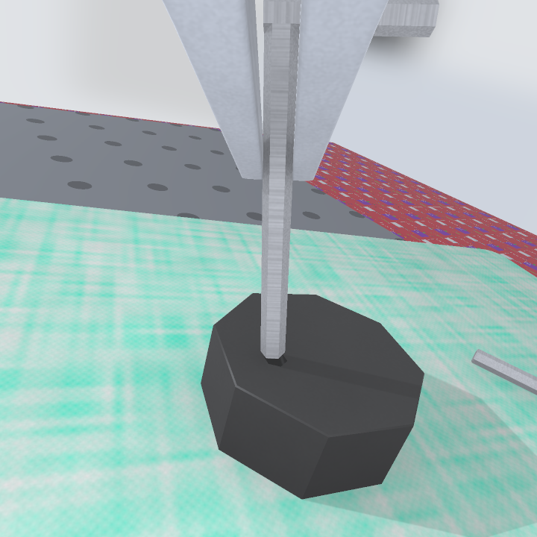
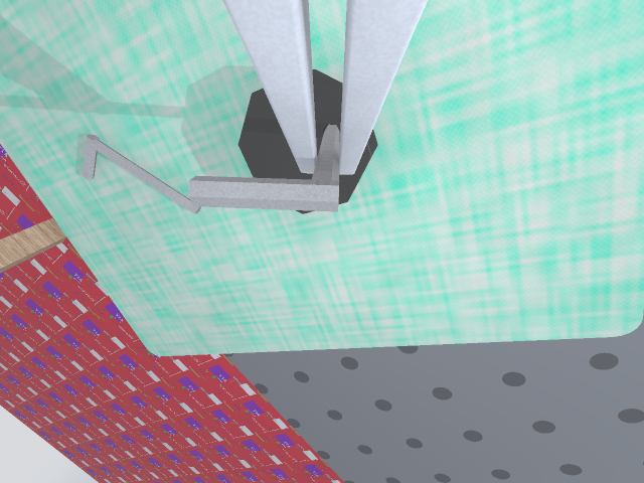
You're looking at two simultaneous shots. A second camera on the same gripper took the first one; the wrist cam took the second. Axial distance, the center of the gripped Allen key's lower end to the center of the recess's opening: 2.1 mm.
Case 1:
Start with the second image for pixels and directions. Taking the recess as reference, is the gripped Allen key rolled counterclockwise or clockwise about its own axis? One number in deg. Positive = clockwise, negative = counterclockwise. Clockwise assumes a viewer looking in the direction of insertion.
0
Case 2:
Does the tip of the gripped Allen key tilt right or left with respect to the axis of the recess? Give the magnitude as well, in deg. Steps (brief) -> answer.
Tip at (332, 131)
50 mm back along its center line: (328, 158)
If it were straight, that would be at (295, 158)
The difference has a component of 31.8 px right
At about 2.94 px/mm, that's 31.8 / 2.94 = 10.8 mm
Its back end leans asin(10.8 / 50) = 12° that way, so its tip points left
So: 12° left
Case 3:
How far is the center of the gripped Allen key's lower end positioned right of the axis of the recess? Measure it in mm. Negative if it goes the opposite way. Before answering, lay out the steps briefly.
Tip at (332, 131), recess at (330, 131)
Gap along the axis ≈ 2.1 mm
Pushed straight in, it lands at (333, 130)
Its miss has a component of 2.6 px right
Scale that way ≈ 2.08 px/mm
Offset = 2.6 / 2.08 = 1.2 mm
So: 1.2
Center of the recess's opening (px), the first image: (275, 358)
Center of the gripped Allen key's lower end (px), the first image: (272, 352)
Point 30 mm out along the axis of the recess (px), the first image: (302, 270)
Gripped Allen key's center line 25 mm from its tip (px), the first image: (274, 277)
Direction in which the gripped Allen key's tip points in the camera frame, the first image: [-0.02, 0.89, 0.46]
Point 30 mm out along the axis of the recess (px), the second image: (311, 145)
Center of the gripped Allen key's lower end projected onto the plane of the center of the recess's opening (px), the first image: (271, 358)
